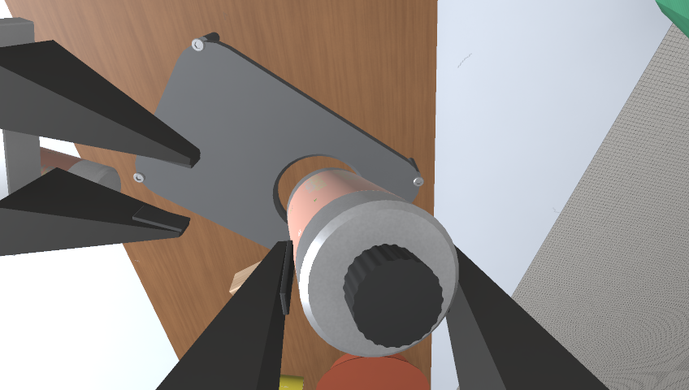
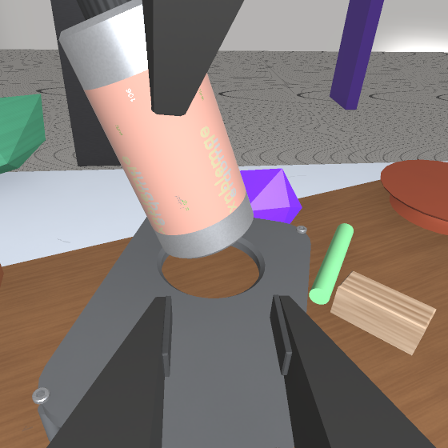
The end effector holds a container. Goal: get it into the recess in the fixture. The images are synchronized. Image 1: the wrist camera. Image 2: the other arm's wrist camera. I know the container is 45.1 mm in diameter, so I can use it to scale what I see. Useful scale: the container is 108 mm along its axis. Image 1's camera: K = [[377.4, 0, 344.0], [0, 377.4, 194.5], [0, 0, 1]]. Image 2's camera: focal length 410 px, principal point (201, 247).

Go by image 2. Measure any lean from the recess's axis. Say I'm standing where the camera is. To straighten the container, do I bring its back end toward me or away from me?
Toward
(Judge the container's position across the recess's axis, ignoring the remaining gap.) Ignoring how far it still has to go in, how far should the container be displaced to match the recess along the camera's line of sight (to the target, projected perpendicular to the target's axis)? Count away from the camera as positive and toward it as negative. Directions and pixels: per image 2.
-5.6 mm
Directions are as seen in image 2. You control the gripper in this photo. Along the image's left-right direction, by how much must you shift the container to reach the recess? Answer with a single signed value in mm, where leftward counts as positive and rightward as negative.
-2.0 mm
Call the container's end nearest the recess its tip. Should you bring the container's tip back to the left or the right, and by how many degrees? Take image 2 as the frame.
The left, 21.7°
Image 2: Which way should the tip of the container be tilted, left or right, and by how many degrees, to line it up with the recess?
Left, 21.7 degrees
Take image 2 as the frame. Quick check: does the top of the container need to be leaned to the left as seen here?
No.
